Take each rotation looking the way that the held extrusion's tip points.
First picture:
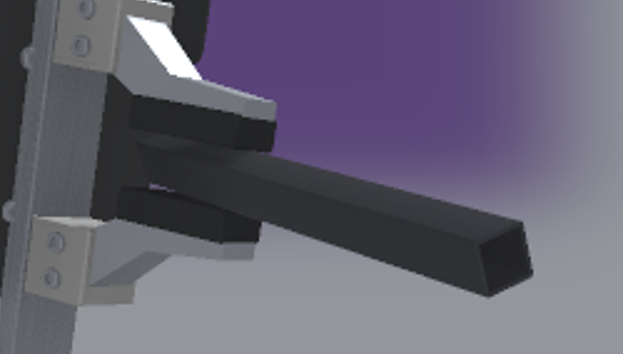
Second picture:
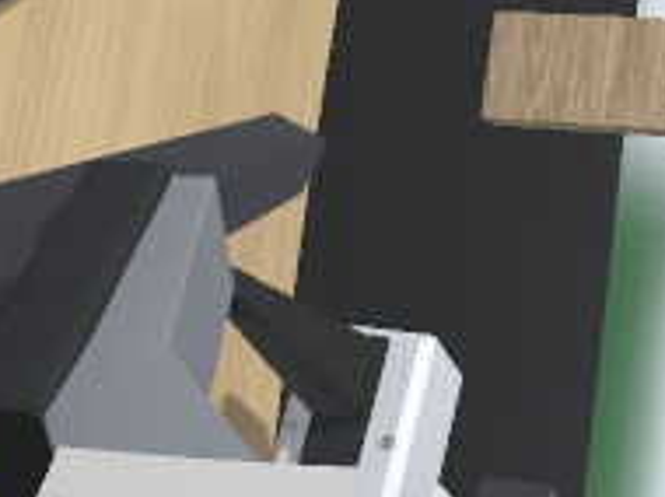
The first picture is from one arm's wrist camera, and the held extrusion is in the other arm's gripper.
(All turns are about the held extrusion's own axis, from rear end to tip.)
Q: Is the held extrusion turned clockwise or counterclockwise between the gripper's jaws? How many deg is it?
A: 27 degrees clockwise
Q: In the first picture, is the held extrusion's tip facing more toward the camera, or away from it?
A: toward
